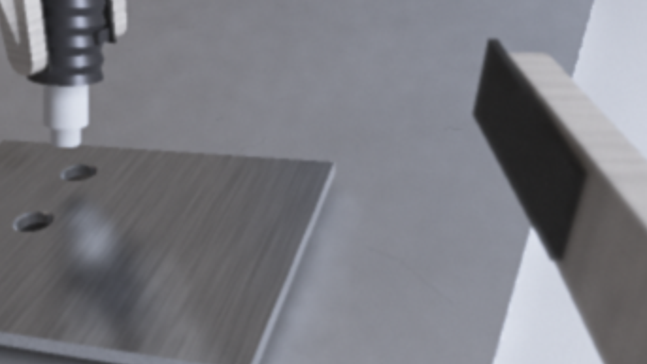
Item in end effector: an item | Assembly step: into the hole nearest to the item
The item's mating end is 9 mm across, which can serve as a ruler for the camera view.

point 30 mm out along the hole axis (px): [64, 79]
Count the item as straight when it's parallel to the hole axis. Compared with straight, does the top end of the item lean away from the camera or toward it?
away
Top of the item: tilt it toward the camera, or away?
Toward
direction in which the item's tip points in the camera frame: [-0.03, 0.98, 0.21]
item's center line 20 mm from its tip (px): [65, 76]
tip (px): [64, 143]
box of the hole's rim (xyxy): [62, 164, 95, 180]
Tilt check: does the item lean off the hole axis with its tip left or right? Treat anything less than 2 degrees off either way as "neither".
left
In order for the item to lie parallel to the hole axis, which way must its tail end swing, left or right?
left
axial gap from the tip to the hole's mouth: 10.5 mm
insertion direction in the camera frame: [0.11, 0.93, 0.34]
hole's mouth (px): [79, 172]
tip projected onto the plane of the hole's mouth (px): [70, 175]
